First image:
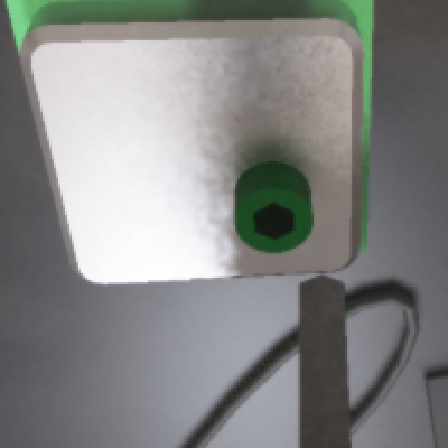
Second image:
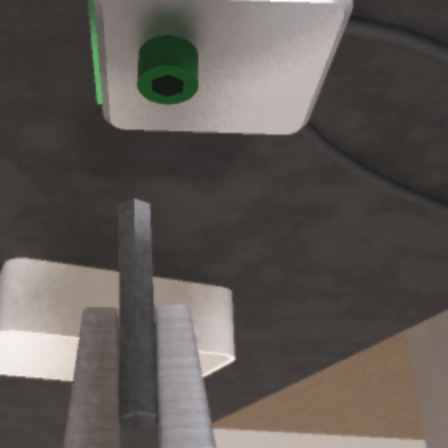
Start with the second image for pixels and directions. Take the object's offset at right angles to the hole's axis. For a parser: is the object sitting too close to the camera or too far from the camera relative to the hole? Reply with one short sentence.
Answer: It is too far from the camera.

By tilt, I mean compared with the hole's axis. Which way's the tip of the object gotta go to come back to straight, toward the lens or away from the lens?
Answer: Toward

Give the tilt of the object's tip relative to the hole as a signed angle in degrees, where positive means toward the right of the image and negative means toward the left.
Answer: -3°

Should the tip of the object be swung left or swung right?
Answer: It should be swung right.

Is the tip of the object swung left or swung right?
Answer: It's swung left.

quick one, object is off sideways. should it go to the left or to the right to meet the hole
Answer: to the right

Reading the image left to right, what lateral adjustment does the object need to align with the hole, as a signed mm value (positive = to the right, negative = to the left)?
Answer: +5.7 mm

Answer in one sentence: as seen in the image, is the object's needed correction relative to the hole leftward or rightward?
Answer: Its needed correction is rightward.
